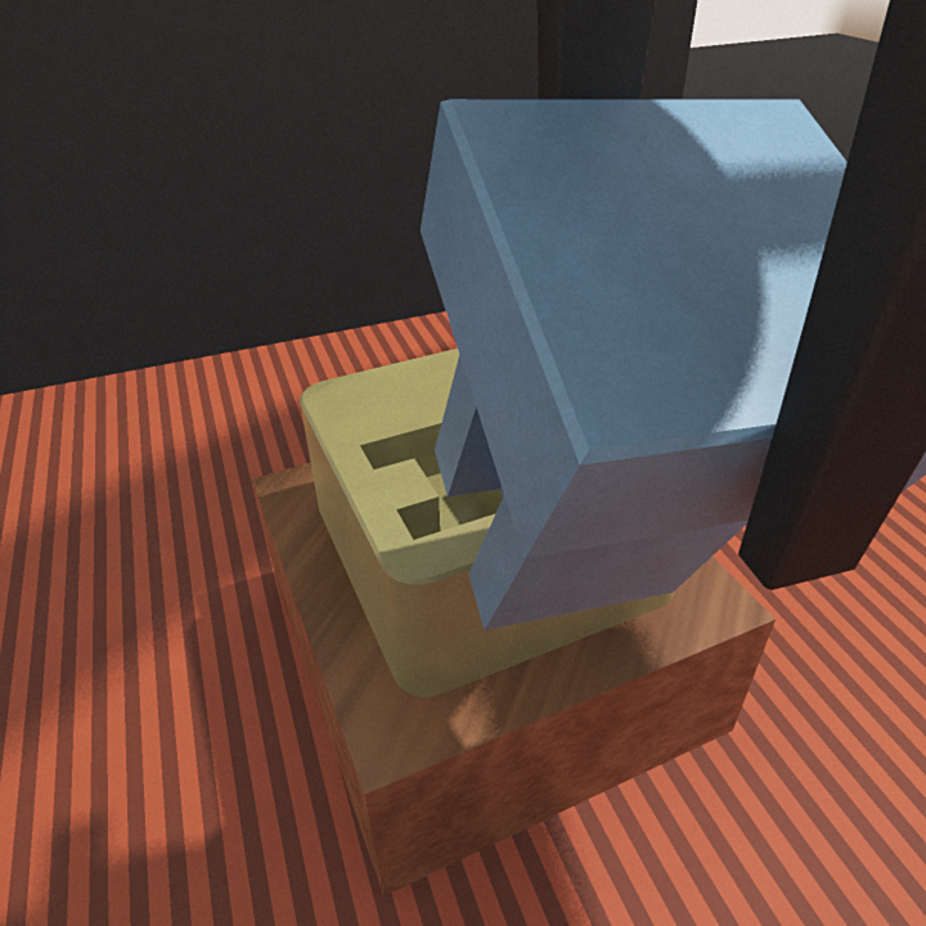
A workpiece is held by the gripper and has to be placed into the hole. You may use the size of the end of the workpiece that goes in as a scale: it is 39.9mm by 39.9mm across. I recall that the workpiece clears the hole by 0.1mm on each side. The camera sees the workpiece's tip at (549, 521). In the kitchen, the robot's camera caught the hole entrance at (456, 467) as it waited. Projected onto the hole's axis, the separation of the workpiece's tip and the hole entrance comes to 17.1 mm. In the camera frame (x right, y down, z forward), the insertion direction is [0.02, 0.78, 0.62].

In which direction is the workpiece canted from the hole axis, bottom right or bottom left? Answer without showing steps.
Left
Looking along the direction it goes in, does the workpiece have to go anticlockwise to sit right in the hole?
Yes
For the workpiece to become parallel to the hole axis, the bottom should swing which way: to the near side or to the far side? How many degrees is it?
19° to the near side
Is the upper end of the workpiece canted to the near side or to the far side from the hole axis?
Near side
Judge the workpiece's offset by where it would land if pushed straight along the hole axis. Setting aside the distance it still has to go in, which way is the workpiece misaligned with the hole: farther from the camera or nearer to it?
Nearer
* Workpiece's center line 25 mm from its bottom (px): (586, 457)
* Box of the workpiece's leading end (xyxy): [444, 435, 660, 622]
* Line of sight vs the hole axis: 51°
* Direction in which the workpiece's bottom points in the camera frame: [-0.16, 0.52, 0.84]
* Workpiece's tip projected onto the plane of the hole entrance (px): (544, 577)
